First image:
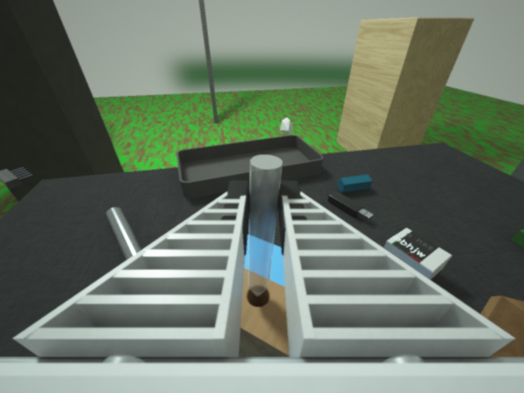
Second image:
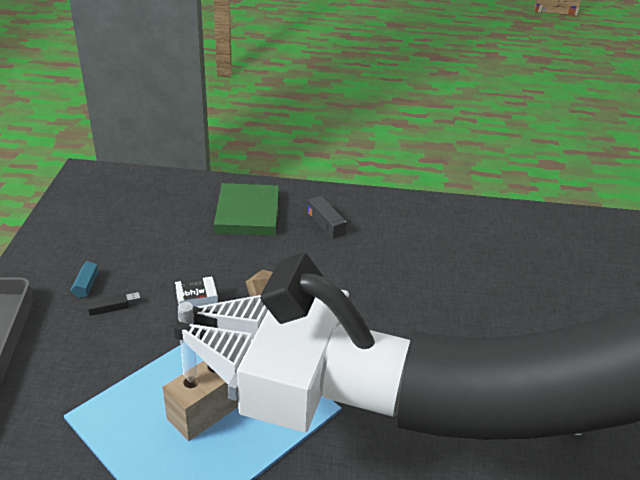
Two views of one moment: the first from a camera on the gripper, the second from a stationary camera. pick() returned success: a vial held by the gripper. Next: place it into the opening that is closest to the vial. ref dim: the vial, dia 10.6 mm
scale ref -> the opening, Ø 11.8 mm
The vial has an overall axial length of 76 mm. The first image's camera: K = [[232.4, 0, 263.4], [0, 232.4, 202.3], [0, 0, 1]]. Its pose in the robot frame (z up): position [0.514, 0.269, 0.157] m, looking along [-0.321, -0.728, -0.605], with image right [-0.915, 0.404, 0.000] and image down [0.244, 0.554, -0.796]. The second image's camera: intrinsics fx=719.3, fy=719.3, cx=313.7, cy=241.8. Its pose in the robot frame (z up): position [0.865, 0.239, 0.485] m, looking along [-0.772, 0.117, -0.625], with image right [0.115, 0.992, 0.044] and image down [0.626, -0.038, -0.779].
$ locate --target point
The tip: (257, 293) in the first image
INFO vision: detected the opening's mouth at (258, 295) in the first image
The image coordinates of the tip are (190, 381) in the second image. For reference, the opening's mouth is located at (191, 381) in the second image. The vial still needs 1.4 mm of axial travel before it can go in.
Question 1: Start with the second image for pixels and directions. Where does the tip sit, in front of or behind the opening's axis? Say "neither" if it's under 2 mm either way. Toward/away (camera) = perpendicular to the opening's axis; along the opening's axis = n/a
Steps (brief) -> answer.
The second image: tip at (190, 381), opening at (191, 381)
The first image: tip at (257, 293), opening at (258, 295)
Let g be the gap along the axis, d the offset away from the second image's camera, and s the offset to the right in the second image
s ≈ -0.5 mm
In the second image it looks 0.8 mm out along the axis: 0.65 g + 0.76 d = 0.8
In the first image it looks -0.3 mm across the axis (right is positive): 0.89 d + 0.45 s = -0.3
Solving: g = 1.3 mm, d = -0.1 mm
Final answer: neither

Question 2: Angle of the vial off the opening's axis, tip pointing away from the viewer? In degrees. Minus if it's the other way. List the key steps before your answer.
Tip at (190, 381)
50 mm back along its center line: (187, 333)
If it were straight, that would be at (186, 336)
The difference has a component of 2.5 px away from the viewer
At about 0.98 px/mm, that's 2.5 / 0.98 = 2.6 mm
Its rear end leans asin(2.6 / 50) = 3° that way, so its tip points toward the viewer
Final answer: -3

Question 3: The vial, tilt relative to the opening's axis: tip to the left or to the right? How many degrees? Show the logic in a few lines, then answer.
Tip at (190, 381)
50 mm back along its center line: (187, 333)
If it were straight, that would be at (186, 336)
The difference has a component of 1.1 px to the right
At about 1.38 px/mm, that's 1.1 / 1.38 = 0.8 mm
Its rear end leans asin(0.8 / 50) = 1° that way, so its tip points to the left
Final answer: Left, 1 degree
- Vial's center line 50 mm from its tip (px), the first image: (262, 221)
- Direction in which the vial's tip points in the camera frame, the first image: [-0.05, 0.80, 0.60]
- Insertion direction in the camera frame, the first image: [0.00, 0.80, 0.61]
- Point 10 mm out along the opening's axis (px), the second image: (190, 373)
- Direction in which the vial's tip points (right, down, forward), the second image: [-0.05, 0.81, 0.58]
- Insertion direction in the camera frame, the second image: [-0.04, 0.78, 0.63]
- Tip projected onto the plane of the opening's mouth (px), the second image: (190, 382)
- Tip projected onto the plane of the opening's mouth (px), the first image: (257, 295)
